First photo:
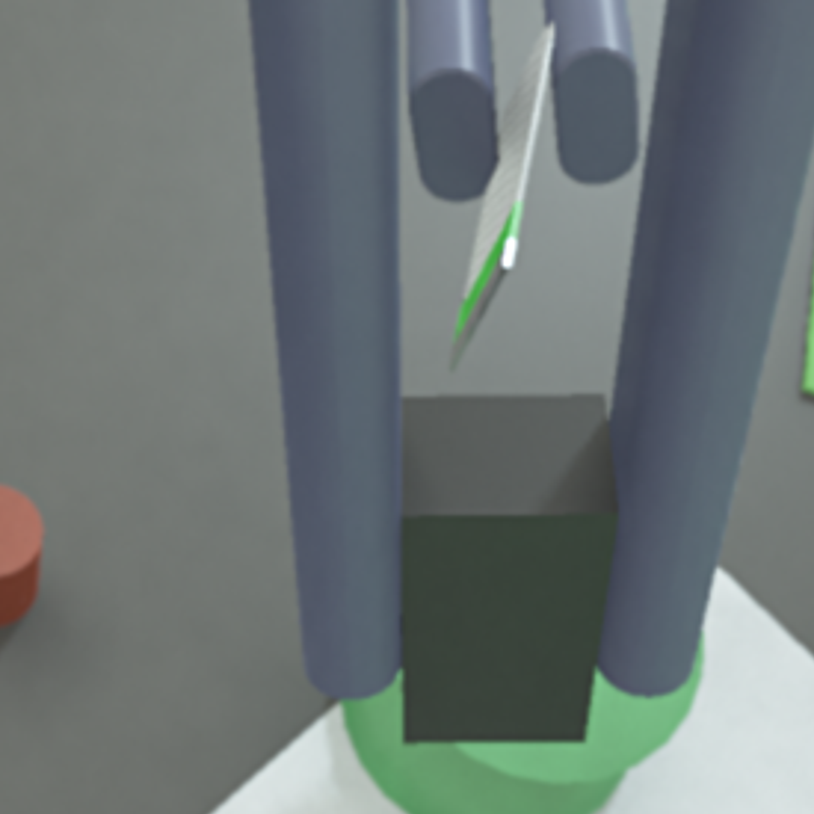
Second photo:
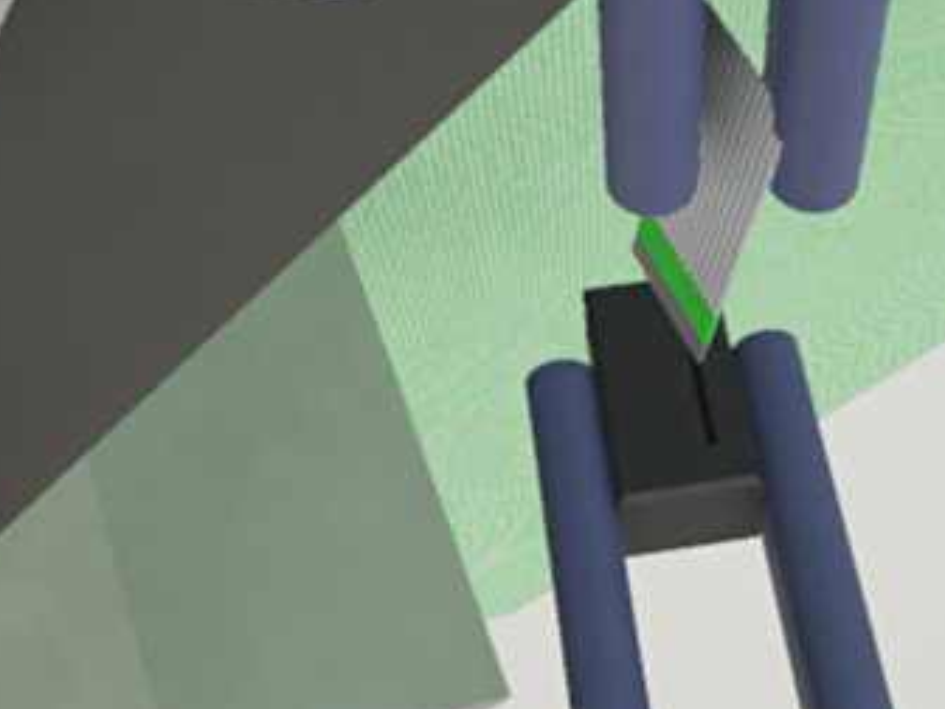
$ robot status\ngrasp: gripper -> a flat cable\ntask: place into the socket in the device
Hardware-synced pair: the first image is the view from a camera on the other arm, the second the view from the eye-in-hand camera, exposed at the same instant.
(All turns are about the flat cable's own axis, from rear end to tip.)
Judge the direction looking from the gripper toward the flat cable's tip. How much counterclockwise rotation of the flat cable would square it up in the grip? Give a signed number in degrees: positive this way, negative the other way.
-27

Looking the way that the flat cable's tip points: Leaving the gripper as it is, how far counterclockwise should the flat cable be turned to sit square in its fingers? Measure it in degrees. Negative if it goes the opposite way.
-27

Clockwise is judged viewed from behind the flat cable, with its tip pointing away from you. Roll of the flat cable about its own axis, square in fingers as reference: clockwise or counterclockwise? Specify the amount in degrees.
counterclockwise, 27°

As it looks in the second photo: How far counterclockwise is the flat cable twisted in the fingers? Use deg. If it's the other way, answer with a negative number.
27
